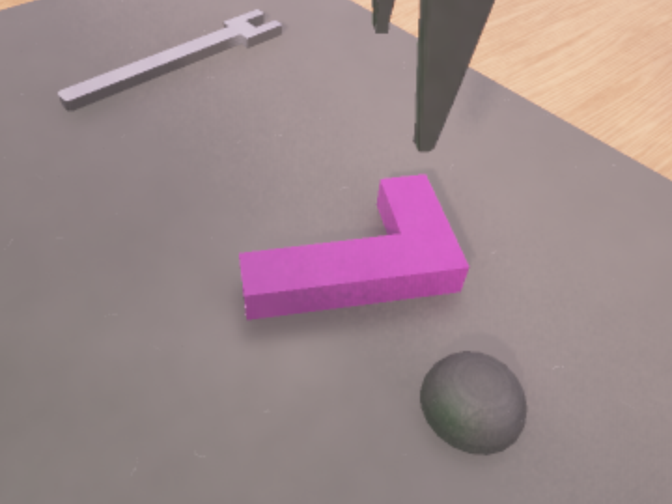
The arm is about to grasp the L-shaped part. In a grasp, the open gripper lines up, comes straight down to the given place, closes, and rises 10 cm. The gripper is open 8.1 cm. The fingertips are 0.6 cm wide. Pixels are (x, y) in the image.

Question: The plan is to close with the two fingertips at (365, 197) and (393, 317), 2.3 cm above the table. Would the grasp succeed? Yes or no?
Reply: No
